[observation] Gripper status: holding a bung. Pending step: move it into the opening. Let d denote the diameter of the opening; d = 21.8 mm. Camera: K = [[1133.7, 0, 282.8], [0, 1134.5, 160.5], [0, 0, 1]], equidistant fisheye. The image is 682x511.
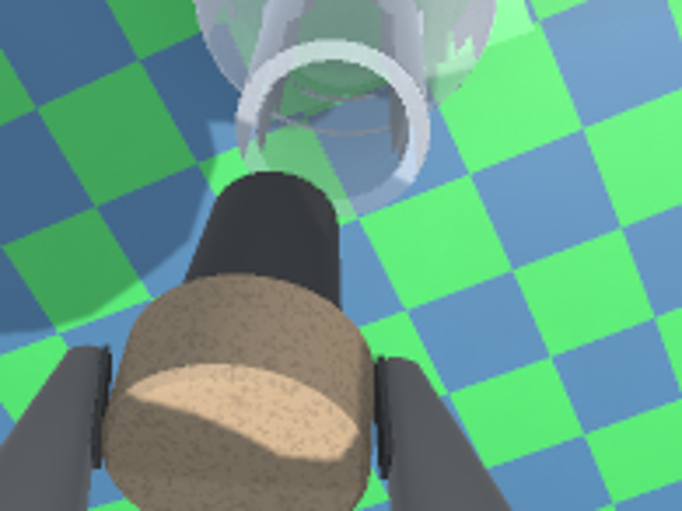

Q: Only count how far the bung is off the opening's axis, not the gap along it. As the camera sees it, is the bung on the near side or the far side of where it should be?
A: the far side

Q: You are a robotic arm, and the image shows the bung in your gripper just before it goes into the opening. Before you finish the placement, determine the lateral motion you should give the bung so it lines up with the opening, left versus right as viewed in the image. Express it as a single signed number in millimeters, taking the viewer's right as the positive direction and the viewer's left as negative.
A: +6.3 mm

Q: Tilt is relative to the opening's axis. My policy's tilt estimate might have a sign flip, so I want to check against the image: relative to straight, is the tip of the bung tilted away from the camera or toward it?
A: The tip is tilted toward the camera.
